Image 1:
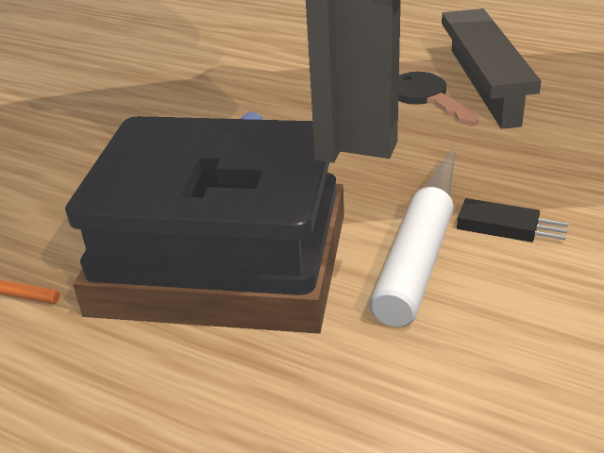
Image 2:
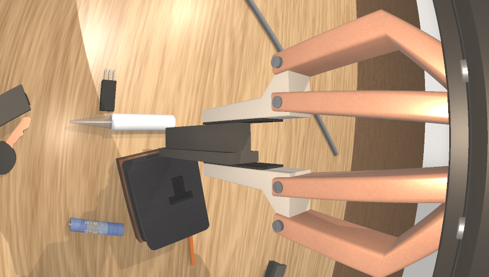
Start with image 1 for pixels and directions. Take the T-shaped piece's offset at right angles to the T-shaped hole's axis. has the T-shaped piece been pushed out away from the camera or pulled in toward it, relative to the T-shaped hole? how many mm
pulled in toward the camera, 4.1 mm
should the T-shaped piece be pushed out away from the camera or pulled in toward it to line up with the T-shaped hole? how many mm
pushed out away from the camera, 4.1 mm
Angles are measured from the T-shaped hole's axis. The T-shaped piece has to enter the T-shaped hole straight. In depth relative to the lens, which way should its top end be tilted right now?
Away from the lens
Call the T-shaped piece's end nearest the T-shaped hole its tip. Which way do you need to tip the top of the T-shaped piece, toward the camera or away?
away
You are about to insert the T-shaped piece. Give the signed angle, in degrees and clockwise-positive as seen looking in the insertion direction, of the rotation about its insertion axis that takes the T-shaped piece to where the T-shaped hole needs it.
-10.1°
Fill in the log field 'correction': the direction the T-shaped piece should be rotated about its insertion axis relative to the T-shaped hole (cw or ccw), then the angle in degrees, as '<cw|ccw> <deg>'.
ccw 10.1
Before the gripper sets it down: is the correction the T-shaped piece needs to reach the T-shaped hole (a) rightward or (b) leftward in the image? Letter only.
b
